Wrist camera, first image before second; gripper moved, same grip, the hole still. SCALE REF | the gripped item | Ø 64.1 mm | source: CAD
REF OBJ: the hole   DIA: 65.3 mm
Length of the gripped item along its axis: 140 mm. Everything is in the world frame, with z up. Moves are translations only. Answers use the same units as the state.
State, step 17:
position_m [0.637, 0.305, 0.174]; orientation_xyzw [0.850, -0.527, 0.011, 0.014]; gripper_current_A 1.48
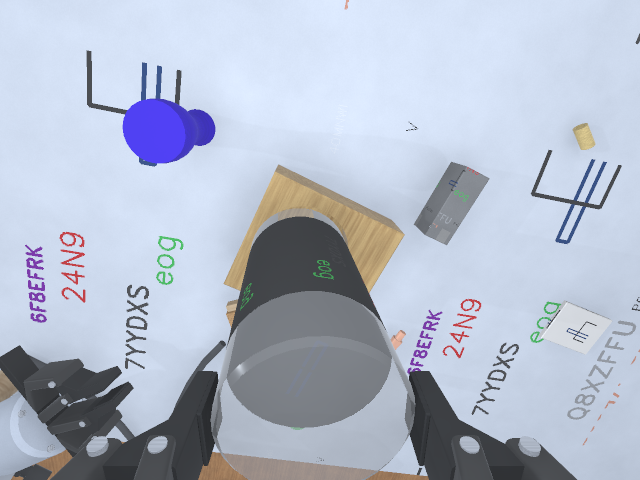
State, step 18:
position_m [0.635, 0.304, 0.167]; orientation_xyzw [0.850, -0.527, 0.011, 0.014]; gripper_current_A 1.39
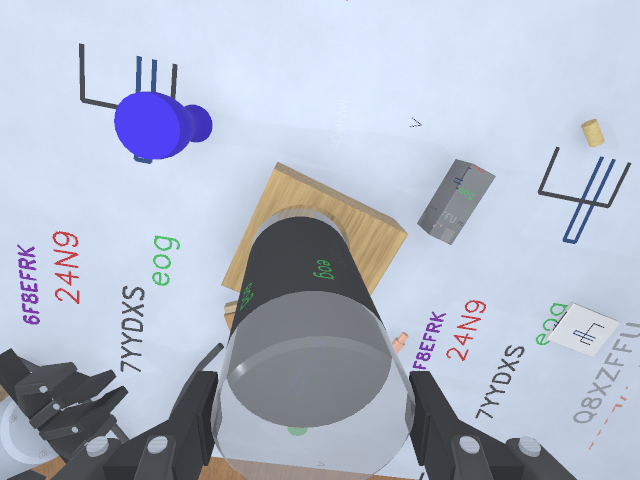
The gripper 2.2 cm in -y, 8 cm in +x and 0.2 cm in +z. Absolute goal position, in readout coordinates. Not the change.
[0.715, 0.282, 0.169]
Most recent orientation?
[0.850, -0.527, 0.011, 0.014]
